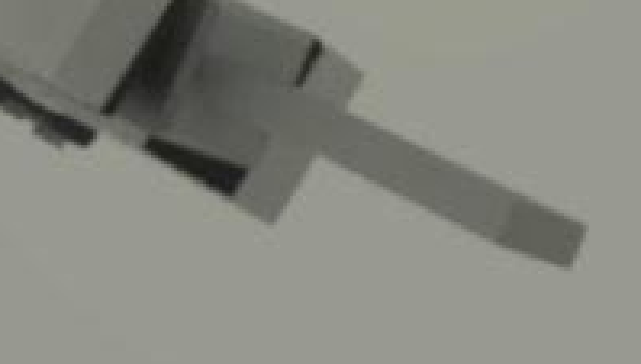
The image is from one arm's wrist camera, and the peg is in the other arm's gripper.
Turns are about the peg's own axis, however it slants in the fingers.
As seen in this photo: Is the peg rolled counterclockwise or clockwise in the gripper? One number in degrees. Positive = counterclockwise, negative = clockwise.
12
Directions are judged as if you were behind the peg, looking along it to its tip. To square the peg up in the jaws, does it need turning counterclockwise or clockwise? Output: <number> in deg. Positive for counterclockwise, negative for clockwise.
12
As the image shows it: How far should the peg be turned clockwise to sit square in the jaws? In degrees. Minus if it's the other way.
12
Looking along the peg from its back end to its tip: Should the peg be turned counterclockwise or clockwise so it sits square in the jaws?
counterclockwise
